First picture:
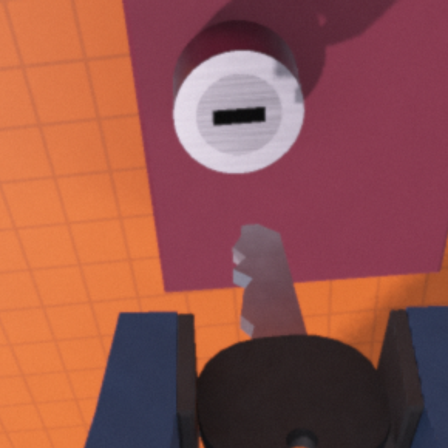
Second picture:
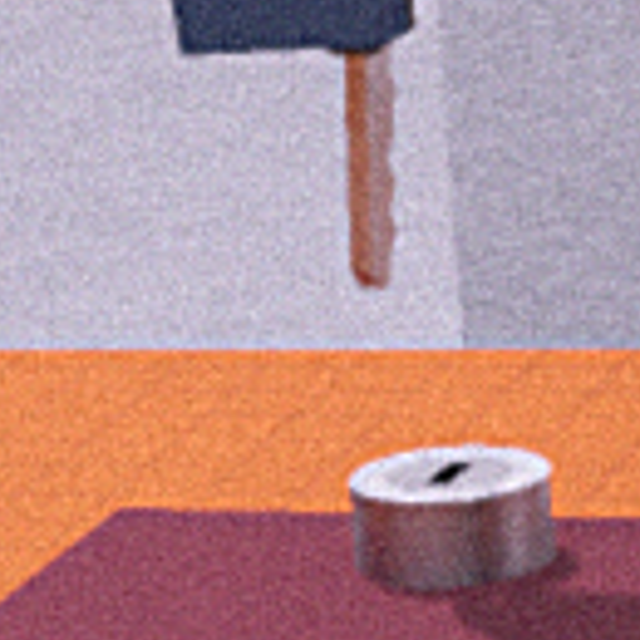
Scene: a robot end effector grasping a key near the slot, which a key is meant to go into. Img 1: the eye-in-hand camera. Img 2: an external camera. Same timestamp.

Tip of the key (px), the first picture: (249, 231)
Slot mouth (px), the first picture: (239, 116)
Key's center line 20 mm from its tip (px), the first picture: (268, 310)
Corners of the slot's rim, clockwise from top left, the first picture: (211, 110), (265, 106), (265, 121), (213, 126)
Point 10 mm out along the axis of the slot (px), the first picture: (242, 150)
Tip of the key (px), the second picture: (375, 284)
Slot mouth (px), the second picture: (448, 474)
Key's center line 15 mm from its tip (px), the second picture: (372, 156)
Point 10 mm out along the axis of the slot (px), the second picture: (442, 387)
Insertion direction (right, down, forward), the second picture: [0.12, 0.95, 0.29]
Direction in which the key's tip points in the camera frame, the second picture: [0.08, 0.92, 0.38]
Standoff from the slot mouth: 21.9 mm
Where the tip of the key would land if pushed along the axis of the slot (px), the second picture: (390, 473)
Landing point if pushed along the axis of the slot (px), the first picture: (240, 152)
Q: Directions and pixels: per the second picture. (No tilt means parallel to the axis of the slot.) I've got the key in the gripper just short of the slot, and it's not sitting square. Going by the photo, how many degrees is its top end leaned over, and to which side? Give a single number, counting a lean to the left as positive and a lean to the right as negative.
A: -3°
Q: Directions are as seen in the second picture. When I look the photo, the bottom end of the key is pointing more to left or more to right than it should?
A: left
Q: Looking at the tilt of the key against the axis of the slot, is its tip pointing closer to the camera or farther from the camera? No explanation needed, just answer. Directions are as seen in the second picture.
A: Farther
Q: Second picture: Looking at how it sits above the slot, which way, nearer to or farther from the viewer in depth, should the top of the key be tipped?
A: Away from the viewer
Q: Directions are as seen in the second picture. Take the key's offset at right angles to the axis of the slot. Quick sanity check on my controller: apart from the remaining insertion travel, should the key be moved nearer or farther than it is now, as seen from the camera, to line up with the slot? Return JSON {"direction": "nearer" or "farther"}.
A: {"direction": "nearer"}
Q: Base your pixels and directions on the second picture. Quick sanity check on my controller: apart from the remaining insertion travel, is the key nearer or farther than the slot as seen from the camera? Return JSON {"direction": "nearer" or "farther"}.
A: {"direction": "farther"}
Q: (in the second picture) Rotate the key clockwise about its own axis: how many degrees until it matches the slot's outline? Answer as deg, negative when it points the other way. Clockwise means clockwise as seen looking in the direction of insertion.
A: -2
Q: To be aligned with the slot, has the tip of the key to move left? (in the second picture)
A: No
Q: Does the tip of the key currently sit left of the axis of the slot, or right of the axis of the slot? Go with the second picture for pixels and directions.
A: Left
